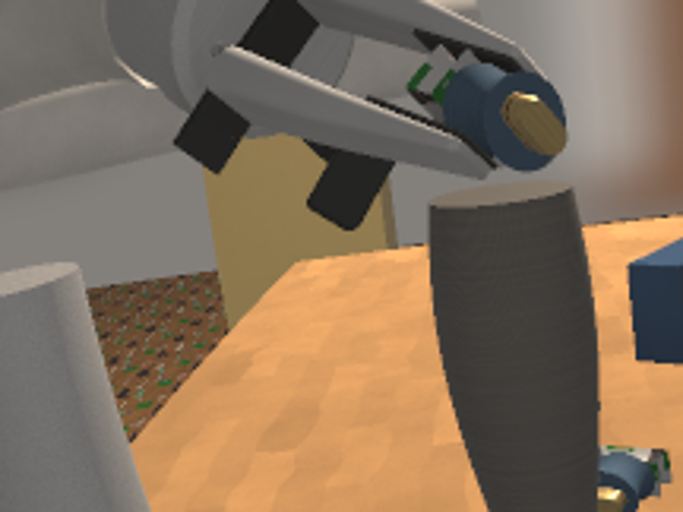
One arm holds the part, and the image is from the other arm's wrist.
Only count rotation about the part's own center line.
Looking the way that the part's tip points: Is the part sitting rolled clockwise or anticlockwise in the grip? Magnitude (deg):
5° anticlockwise
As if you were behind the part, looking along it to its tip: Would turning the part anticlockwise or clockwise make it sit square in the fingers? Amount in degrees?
5° clockwise
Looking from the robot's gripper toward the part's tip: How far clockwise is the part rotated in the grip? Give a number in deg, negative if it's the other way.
-5
